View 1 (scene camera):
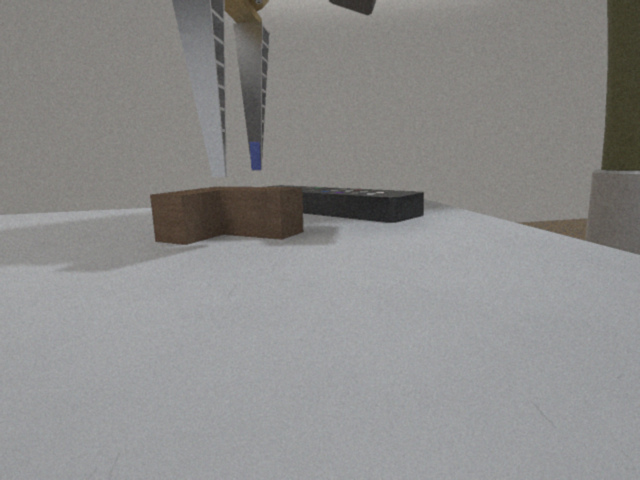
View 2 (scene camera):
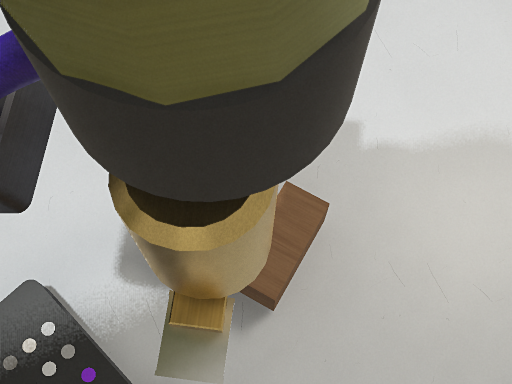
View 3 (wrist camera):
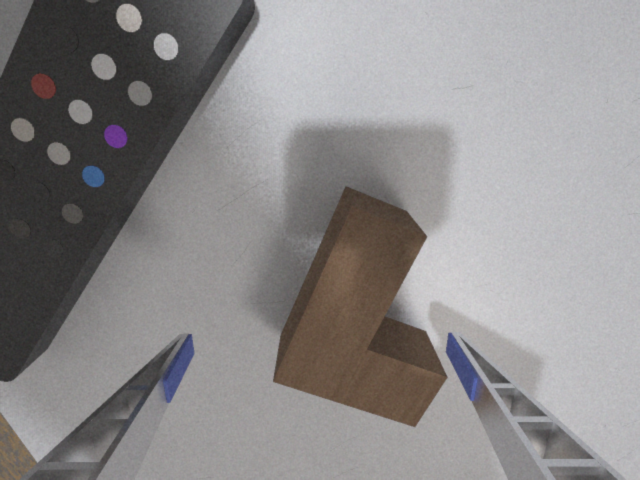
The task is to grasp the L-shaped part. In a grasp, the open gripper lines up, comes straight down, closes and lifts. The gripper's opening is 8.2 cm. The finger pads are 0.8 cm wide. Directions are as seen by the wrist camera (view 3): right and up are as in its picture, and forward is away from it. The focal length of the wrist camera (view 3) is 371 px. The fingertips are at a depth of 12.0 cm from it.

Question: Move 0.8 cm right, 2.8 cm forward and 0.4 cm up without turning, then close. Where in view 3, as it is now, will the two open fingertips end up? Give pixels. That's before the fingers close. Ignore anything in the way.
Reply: (236, 314) and (441, 313)

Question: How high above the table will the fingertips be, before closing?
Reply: 1.1 cm

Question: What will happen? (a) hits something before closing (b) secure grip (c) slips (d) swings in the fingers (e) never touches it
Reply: b

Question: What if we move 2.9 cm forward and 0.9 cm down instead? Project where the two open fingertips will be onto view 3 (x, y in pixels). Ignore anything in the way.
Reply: (218, 345) and (422, 344)
